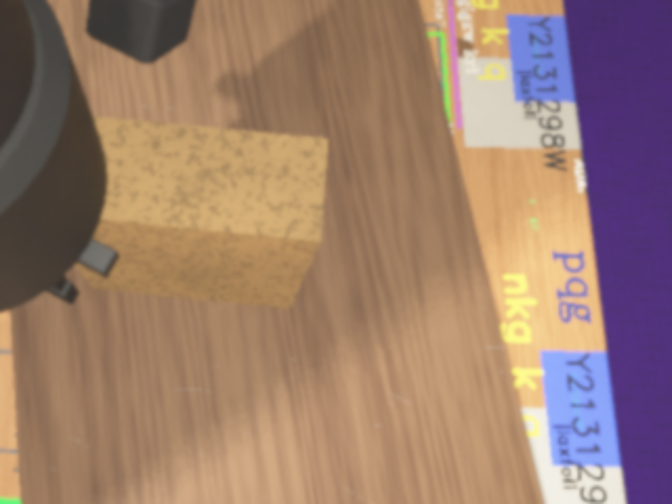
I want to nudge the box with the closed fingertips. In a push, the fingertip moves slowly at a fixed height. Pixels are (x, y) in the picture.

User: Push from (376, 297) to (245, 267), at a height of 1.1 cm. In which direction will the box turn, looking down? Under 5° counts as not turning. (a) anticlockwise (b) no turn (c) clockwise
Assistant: b
